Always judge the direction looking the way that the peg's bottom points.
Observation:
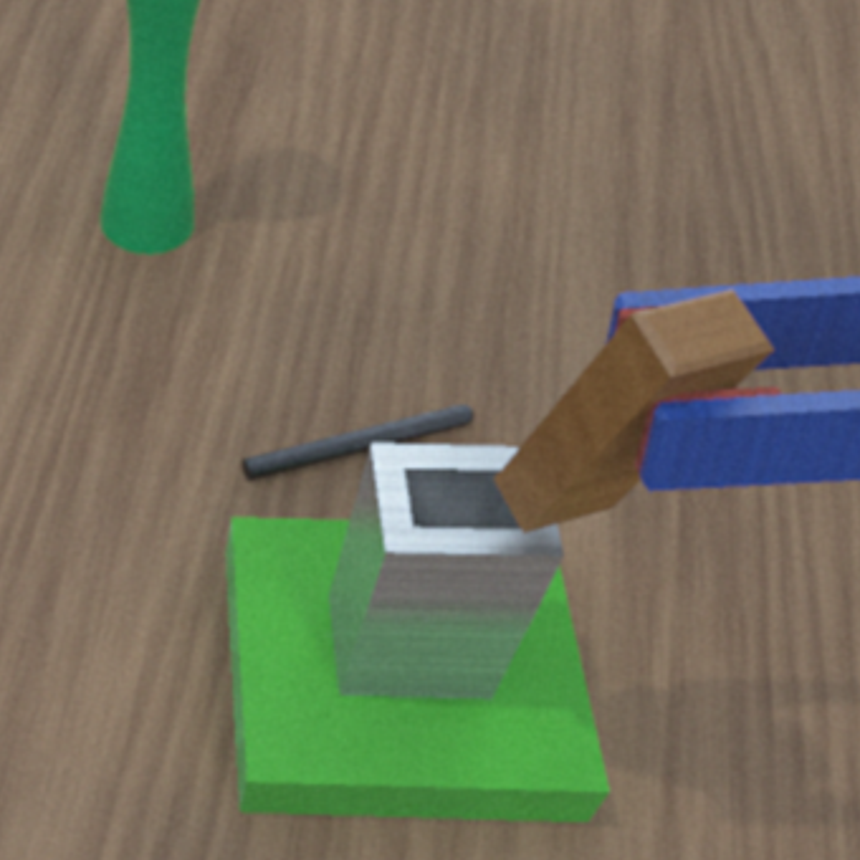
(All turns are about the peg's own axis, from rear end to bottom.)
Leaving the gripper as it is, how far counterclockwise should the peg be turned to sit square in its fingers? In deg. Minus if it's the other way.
-24
